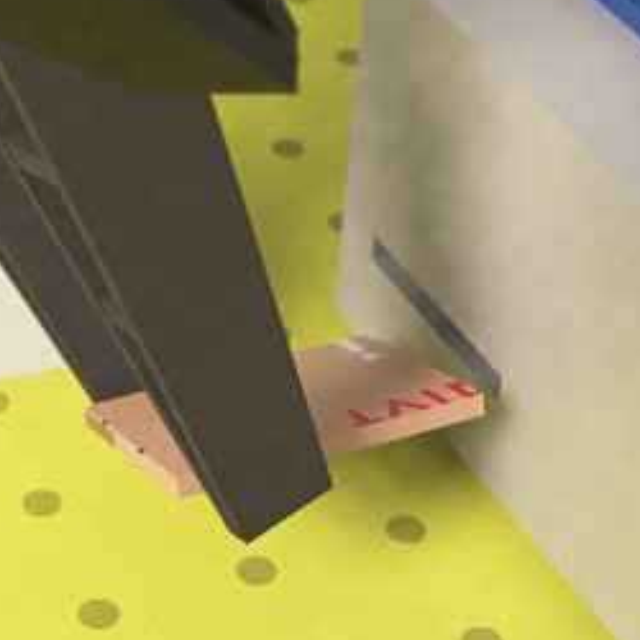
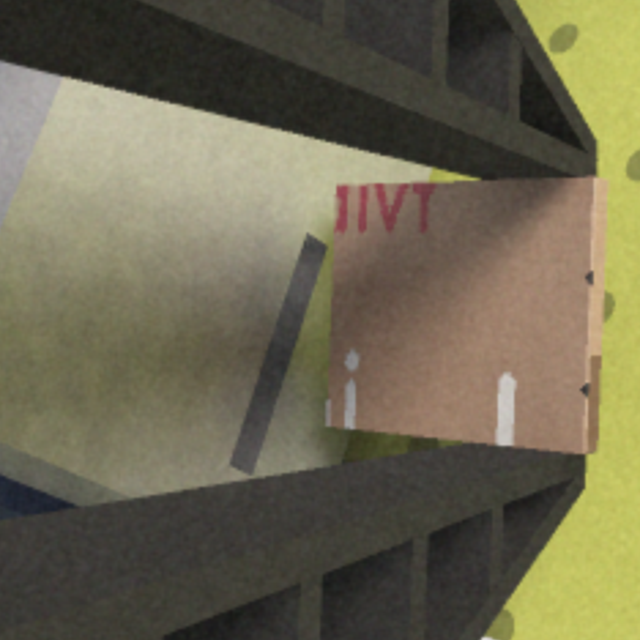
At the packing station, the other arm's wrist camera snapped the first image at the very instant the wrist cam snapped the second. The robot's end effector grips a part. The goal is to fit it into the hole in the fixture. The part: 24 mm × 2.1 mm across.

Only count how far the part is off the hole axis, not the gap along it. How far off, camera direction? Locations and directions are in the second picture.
4 mm too far from the camera.
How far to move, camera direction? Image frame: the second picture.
4 mm toward the camera.
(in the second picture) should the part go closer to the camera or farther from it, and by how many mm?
closer to the camera, 4 mm
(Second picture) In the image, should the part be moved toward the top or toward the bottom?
Bottom
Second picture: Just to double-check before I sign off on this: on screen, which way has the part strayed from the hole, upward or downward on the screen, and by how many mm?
Upward, 5 mm
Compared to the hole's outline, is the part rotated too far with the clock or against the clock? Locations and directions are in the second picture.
against
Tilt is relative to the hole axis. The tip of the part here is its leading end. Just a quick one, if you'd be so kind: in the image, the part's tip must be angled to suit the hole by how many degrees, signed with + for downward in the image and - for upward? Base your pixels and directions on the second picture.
+2°
